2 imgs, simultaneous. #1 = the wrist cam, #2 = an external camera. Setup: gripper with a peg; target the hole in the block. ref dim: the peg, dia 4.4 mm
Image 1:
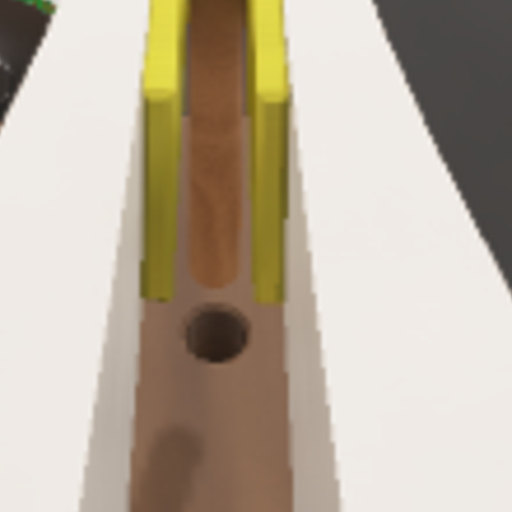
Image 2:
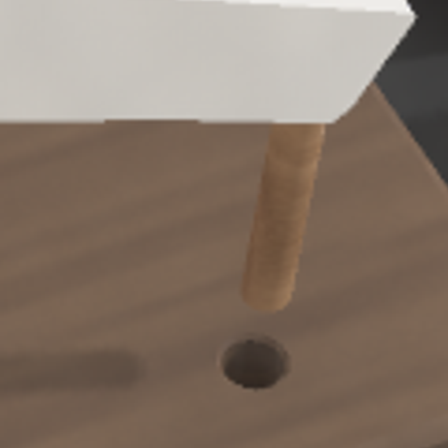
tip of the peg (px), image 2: (265, 292)
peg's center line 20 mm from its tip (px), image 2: (295, 140)
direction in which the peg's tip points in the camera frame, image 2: [0.03, 0.57, 0.82]
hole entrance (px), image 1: (215, 333)
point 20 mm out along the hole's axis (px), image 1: (217, 187)
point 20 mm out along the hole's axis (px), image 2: (282, 215)
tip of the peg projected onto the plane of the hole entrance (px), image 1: (213, 333)
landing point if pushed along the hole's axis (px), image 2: (252, 359)
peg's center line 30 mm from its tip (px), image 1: (216, 23)
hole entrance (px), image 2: (253, 361)
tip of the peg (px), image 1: (214, 267)
